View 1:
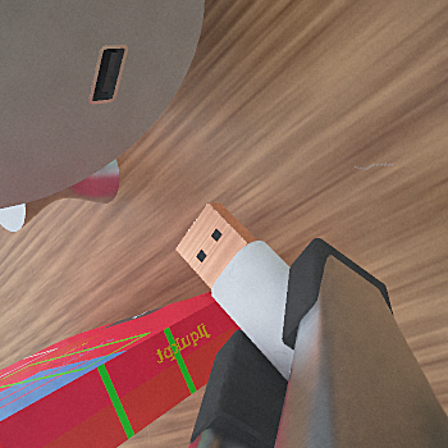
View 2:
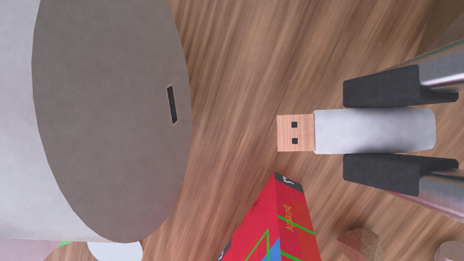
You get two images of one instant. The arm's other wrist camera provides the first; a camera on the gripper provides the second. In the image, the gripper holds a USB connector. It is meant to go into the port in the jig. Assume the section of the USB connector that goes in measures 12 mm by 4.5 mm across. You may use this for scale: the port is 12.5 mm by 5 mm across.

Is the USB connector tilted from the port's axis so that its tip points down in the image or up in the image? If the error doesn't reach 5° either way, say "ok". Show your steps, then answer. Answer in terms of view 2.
Tip at (276, 133)
30 mm back along its center line: (373, 130)
If it were straight, that would be at (372, 131)
The difference has a component of 0.9 px up in the image
At about 3.15 px/mm, that's 0.9 / 3.15 = 0.3 mm
Its rear end leans asin(0.3 / 30) = 1° that way, so its tip points down in the image
Answer: ok
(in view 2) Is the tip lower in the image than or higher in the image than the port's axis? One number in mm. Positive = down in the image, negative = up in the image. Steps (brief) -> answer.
Tip at (276, 133), port at (172, 104)
Gap along the axis ≈ 34.9 mm
Pushed straight in, it lands at (176, 135)
Its miss has a component of 30.8 px down in the image
Scale that way ≈ 2.87 px/mm
Offset = 30.8 / 2.87 = 10.7 mm
Answer: 10.7
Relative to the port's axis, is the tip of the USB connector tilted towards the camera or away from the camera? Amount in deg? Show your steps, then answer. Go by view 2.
Tip at (276, 133)
30 mm back along its center line: (373, 130)
If it were straight, that would be at (372, 131)
The difference has a component of 1.4 px towards the camera
At about 1.37 px/mm, that's 1.4 / 1.37 = 1.0 mm
Its rear end leans asin(1.0 / 30) = 2° that way, so its tip points away from the camera
Answer: Away, 2°
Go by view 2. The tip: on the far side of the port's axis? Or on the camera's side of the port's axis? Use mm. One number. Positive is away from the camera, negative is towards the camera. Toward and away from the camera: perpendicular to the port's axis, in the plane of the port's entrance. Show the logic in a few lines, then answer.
View 2: tip at (276, 133), port at (172, 104)
View 1: tip at (197, 225), port at (108, 75)
Let g be the gap along the axis, d the offset away from view 2's camera, and s the offset downward in view 2
s ≈ 10.7 mm
In view 2 it looks 33.3 mm out along the axis: 0.93 g + 0.36 d - 0.02 s = 33.3
In view 1 it looks 8.6 mm across the axis (down is positive): -0.41 d + 0.91 s = 8.6
Solving: g = 35.0 mm, d = 2.8 mm
Answer: 2.8
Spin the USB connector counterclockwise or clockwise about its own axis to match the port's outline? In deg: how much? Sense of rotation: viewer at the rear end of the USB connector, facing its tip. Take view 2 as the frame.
Counterclockwise, 20°
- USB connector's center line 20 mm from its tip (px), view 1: (264, 297)
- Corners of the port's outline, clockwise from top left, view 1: (103, 48), (125, 47), (112, 98), (91, 101)
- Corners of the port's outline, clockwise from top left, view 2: (166, 88), (172, 85), (177, 120), (172, 124)
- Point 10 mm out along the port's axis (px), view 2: (200, 103)
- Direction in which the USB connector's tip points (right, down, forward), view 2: [-0.98, 0.03, 0.17]
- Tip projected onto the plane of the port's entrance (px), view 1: (95, 118)
